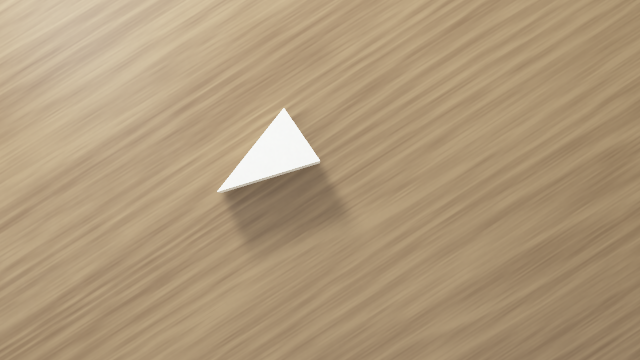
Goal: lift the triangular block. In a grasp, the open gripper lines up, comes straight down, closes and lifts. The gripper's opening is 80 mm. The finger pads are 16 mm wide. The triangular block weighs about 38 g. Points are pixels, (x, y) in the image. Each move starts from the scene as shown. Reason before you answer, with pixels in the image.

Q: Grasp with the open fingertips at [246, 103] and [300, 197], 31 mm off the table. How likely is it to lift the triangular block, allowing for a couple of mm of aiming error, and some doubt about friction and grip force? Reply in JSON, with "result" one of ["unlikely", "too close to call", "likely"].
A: Way in: clear.
Between the pads: nothing. They close 8 mm short of it.
Answer: {"result": "unlikely"}

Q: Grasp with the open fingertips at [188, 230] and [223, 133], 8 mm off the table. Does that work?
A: Way in: clear.
Between the pads: nothing. They close 5 mm to the side of it.
Answer: No

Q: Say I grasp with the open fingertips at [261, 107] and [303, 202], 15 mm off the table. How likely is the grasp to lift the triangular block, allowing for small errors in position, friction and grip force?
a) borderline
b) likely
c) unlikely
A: Way in: clear.
The fingers overlap it by 8 mm from their tips.
Width at the pads: 40 mm
Once gripped, the pads press on it about 15° from head-on.
Weight: about 38 g
Center of mass: [274, 154], 6 mm horizontally from the middle of where it's gripped
The pads can hold that.
Answer: b
